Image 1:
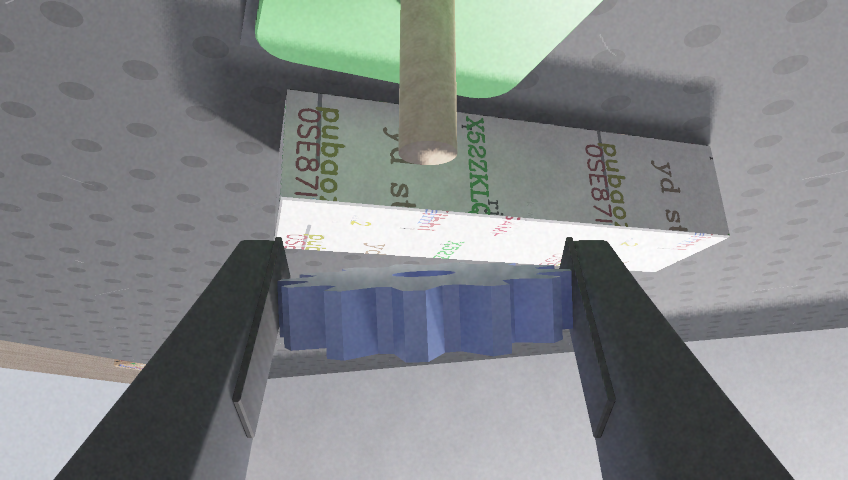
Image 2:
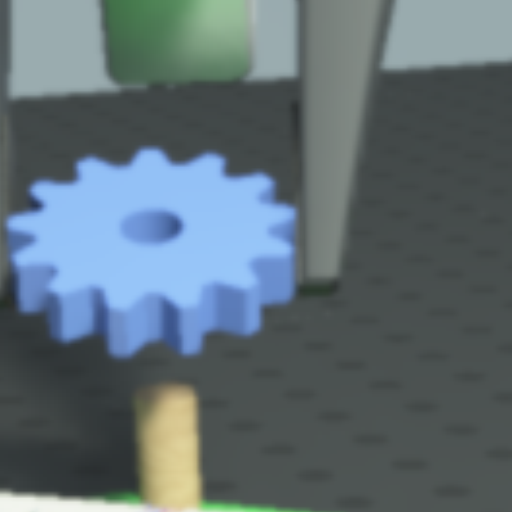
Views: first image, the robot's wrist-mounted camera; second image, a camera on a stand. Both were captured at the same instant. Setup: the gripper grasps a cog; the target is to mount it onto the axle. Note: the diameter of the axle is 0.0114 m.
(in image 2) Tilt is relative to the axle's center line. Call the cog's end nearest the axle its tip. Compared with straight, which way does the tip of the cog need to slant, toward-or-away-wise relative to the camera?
Toward the camera
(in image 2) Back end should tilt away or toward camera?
away
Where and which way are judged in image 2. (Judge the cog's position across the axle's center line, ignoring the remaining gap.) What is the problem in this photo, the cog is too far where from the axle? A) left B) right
A
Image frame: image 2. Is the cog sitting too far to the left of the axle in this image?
Yes
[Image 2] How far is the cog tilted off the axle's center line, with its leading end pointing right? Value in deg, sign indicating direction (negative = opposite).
-1
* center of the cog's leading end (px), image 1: [423, 273]
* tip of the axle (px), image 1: [427, 153]
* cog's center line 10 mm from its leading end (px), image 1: [425, 327]
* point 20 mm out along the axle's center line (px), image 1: [428, 253]
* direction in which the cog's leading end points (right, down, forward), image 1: [-0.04, -1.00, -0.03]
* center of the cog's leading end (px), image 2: [153, 273]
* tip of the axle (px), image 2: [164, 393]
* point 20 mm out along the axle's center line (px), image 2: [158, 290]
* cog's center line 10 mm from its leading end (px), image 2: [151, 227]
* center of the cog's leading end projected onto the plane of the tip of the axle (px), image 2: [159, 394]
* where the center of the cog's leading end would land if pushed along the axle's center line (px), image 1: [423, 155]
